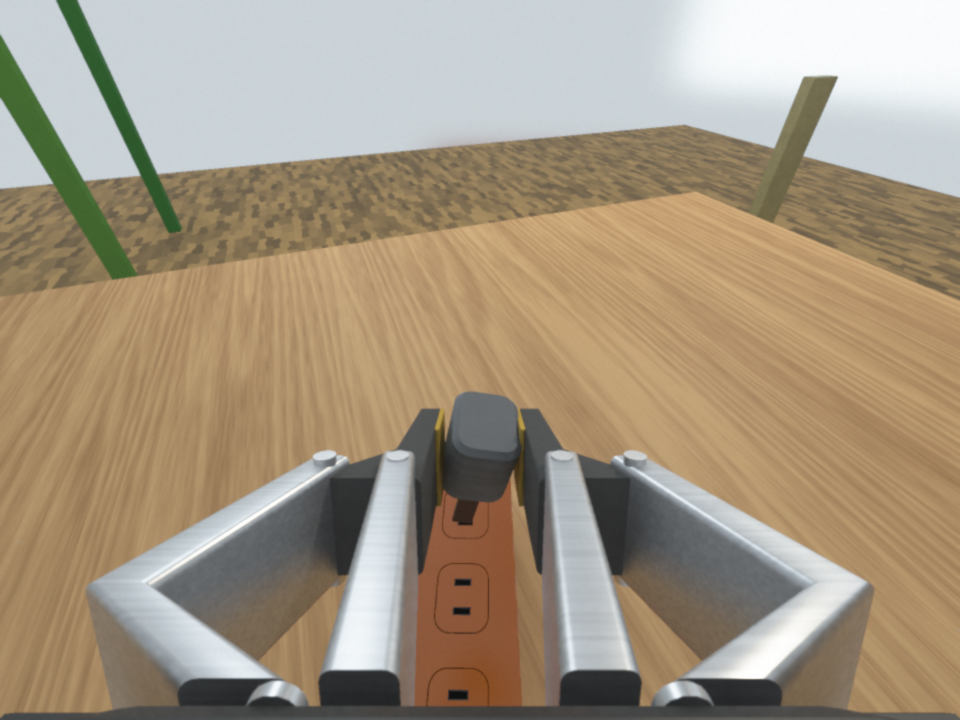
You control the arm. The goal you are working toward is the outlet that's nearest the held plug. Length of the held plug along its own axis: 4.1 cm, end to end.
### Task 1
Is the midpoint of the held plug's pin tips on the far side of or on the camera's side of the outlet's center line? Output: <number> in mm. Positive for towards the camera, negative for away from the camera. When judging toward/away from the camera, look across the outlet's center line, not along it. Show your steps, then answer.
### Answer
Lower end at (462, 503), outlet at (462, 596)
Gap along the axis ≈ 87.5 mm
Pushed straight in, it lands at (467, 609)
Its miss has a component of 13.5 px towards the camera
Scale that way ≈ 2.31 px/mm
Offset = 13.5 / 2.31 = 5.8 mm
=> 5.8
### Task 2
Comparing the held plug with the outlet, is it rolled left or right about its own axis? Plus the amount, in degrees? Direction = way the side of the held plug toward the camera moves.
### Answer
1° right
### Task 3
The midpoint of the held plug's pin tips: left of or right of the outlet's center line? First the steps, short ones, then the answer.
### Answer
Lower end at (462, 503), outlet at (462, 596)
Gap along the axis ≈ 87.5 mm
Pushed straight in, it lands at (467, 609)
Its miss has a component of 4.4 px right
Scale that way ≈ 2.16 px/mm
Offset = 4.4 / 2.16 = 2.0 mm
=> Right
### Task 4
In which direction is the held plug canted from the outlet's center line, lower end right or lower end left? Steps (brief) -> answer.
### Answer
Lower end at (462, 503)
30 mm back along its center line: (480, 445)
If it were straight, that would be at (459, 443)
The difference has a component of 20.6 px right
At about 3.52 px/mm, that's 20.6 / 3.52 = 5.9 mm
Its back end leans asin(5.9 / 30) = 11° that way, so its lower end points left
=> Left
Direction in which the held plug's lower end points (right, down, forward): [-0.20, 0.76, 0.62]
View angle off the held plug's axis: 33°
